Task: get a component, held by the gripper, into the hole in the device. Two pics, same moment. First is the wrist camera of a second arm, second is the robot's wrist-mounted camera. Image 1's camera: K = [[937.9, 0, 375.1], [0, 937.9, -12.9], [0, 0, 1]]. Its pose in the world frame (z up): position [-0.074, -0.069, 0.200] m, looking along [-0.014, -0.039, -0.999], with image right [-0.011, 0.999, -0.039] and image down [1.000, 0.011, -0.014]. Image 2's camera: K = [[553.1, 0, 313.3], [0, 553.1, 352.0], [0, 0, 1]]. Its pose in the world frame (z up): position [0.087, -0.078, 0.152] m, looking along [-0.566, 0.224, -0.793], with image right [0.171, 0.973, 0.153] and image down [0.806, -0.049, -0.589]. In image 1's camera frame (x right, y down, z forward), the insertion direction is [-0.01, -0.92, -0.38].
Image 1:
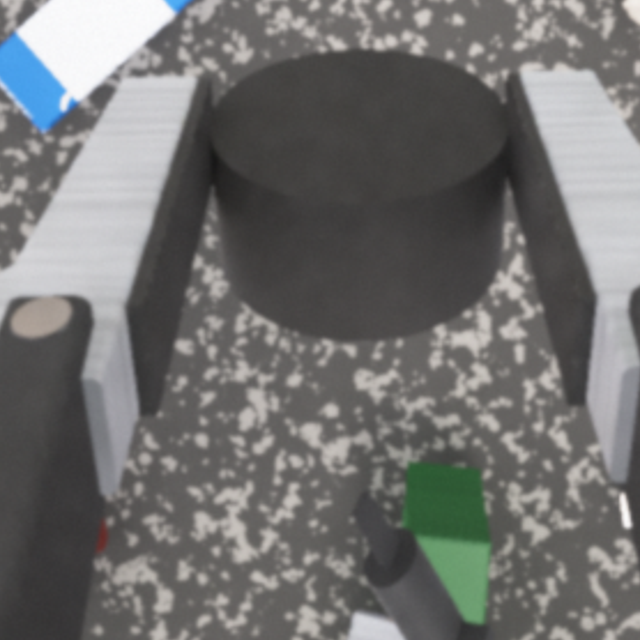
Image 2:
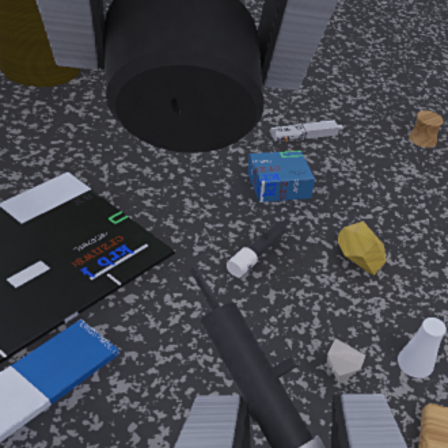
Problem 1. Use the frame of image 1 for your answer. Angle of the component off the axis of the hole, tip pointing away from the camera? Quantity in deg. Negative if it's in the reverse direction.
5
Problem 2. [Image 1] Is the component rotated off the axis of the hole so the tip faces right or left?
Left
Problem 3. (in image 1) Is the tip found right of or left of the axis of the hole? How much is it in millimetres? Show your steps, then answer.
Tip at (358,504), hole at (336,264)
Gap along the axis ≈ 42.0 mm
Pushed straight in, it lands at (354,273)
Its miss has a component of 17.9 px right
Scale that way ≈ 7.69 px/mm
Offset = 17.9 / 7.69 = 2.3 mm
Final answer: 2.3 mm right
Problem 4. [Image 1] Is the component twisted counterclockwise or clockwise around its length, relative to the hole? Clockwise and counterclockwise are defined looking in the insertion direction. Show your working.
Across its tip, its midline runs from (351,520) to (365,489)
Matched to the hole, that would run from (354,520) to (362,489)
So it's rolled about 12° counterclockwise
Final answer: Counterclockwise
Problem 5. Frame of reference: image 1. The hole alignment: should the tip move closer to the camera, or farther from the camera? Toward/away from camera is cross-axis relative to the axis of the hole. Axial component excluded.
Farther
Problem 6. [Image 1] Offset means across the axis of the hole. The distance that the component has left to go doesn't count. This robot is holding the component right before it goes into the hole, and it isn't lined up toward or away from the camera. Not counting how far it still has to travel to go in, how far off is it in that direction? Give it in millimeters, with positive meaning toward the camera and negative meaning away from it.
+2.0 mm
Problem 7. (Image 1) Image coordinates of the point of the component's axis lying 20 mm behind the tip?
(414,595)
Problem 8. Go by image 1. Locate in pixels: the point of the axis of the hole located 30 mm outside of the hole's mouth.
(341,433)
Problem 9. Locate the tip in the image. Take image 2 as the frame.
(194,270)
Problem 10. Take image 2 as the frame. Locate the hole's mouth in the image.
(174,106)
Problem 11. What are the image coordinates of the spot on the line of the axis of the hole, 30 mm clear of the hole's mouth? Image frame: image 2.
(180,223)
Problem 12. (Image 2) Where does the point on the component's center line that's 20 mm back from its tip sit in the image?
(238,348)
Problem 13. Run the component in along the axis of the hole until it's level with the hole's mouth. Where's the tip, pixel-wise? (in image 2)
(185,102)
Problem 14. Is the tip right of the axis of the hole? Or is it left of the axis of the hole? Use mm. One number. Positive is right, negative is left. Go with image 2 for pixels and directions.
2.5
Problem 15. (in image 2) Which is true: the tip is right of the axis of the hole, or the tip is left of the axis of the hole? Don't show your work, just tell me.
Right
